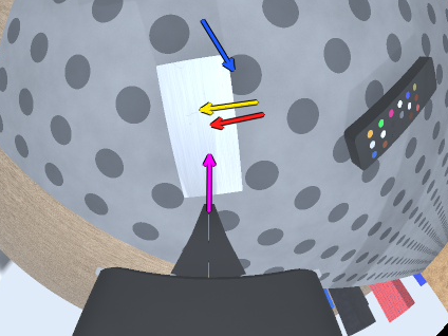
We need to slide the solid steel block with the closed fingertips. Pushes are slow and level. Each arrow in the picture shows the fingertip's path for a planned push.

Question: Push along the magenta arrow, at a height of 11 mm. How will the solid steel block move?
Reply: It slides along with almost no turn.
